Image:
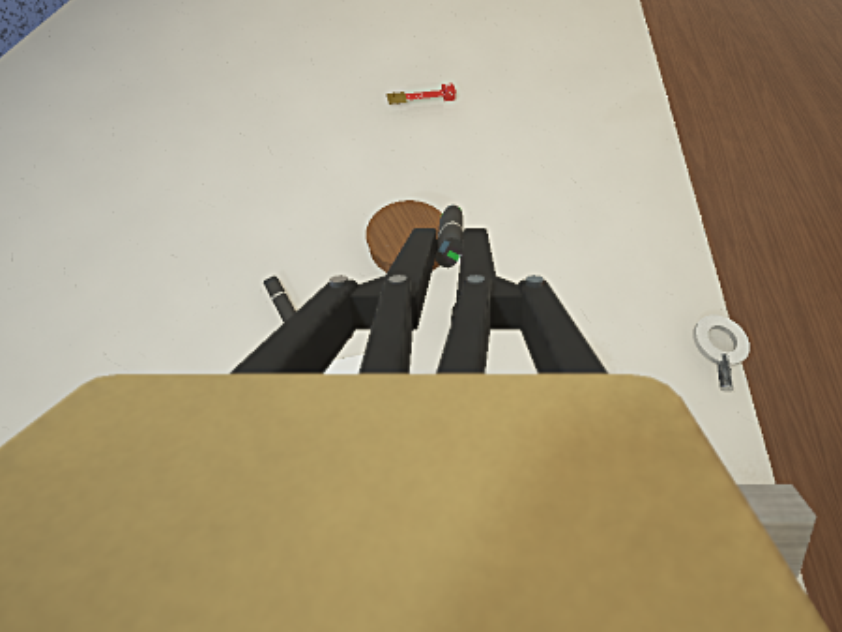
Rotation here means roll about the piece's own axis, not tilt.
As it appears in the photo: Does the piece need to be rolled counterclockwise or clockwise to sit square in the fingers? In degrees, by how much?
counterclockwise, 30 deg
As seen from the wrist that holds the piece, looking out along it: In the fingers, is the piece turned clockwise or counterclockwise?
clockwise
